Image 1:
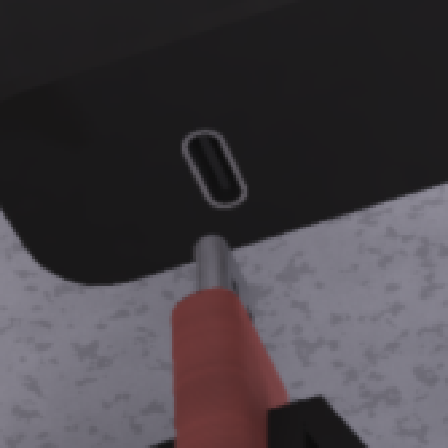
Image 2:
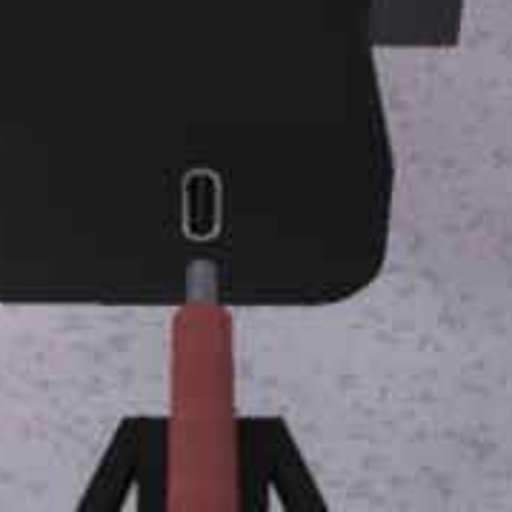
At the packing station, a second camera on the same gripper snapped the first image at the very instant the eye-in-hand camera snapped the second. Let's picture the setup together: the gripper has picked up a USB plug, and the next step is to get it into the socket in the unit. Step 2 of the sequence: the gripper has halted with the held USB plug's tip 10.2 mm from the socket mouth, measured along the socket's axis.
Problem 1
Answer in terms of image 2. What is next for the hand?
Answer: It's lined up and straight, so slide it straight in.
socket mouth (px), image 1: [215, 169]
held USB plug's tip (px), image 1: [223, 269]
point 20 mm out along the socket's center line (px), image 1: [235, 387]
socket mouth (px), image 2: [201, 204]
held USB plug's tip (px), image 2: [201, 290]
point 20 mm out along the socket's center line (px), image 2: [201, 385]
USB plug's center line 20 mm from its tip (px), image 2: [202, 505]
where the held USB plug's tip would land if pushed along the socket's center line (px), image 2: [201, 205]
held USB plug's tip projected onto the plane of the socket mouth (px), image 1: [214, 168]
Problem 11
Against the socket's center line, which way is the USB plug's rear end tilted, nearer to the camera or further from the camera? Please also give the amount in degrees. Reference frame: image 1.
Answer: 0°
